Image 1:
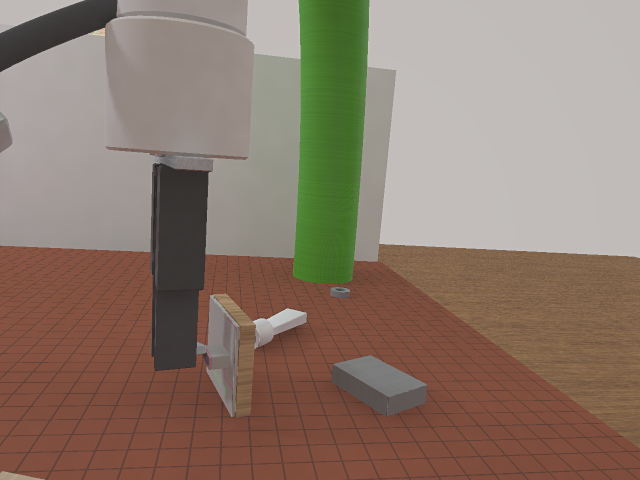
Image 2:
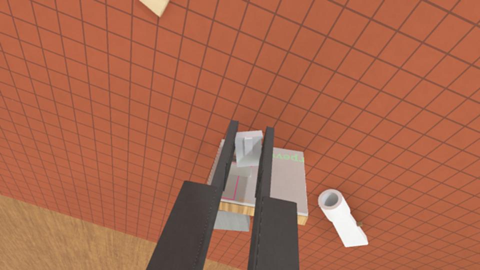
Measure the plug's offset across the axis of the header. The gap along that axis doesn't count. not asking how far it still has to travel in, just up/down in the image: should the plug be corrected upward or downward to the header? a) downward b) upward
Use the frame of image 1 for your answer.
a
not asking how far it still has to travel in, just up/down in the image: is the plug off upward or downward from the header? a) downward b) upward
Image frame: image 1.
b
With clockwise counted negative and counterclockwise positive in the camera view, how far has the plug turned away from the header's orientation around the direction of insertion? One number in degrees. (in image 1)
+12.6°
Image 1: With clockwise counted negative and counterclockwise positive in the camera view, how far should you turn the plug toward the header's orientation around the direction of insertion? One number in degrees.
-12.6°
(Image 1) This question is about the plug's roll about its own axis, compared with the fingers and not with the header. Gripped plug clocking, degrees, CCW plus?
+12.6°
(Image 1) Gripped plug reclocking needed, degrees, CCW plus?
-12.6°
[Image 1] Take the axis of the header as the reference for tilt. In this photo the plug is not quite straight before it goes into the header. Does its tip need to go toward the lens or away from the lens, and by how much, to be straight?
Toward the lens, 6.4°
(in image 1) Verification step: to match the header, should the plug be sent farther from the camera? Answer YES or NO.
NO
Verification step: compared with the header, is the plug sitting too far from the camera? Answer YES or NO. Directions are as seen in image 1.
YES
